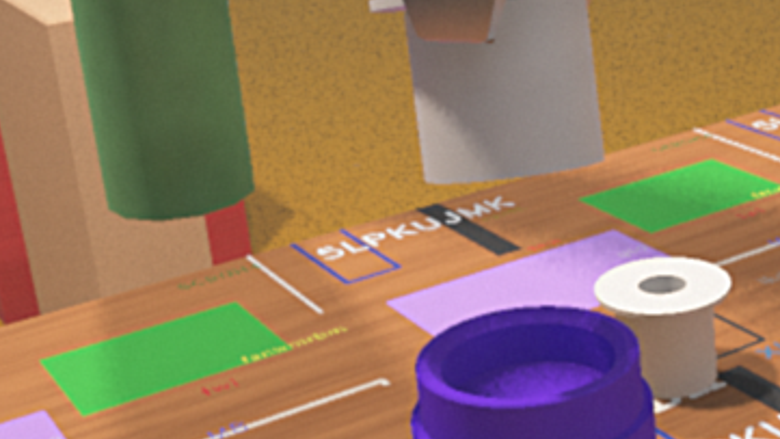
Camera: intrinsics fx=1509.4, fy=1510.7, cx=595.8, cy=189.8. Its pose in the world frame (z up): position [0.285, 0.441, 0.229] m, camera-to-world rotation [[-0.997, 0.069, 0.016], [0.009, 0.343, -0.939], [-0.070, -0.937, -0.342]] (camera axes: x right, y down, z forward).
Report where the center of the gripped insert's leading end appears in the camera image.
(515, 169)
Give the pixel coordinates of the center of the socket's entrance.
(527, 351)
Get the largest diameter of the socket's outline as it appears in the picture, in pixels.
176 px
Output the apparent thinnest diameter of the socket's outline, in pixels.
77 px
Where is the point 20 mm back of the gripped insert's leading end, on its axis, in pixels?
(501, 58)
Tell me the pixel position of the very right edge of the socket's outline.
(614, 342)
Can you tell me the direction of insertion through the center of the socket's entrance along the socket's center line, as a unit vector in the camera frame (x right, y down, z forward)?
[0.07, 0.94, 0.34]
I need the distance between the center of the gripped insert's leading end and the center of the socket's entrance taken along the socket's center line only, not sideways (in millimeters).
35.8 mm
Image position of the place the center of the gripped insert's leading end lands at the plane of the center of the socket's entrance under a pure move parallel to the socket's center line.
(532, 350)
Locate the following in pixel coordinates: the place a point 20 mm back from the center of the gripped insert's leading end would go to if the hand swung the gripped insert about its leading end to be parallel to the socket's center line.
(505, 61)
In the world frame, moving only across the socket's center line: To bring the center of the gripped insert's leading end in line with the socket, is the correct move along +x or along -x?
+x
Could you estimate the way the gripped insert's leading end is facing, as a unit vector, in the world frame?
[-0.05, 0.24, -0.97]
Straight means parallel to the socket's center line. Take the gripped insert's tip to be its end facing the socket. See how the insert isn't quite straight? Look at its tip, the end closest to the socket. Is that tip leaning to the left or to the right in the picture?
Right
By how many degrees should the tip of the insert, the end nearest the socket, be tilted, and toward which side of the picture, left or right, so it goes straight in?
2° to the left
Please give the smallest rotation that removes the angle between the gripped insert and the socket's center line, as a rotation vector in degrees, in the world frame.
[-14, -3, 0]
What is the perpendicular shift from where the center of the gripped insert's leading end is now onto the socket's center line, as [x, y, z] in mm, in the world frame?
[0.9, 0.4, 0.0]
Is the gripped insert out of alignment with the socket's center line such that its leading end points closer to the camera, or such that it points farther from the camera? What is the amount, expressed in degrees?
Closer, 14°
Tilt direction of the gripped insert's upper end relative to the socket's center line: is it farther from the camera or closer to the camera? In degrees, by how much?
Farther, 14°
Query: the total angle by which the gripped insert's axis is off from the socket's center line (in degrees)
14°
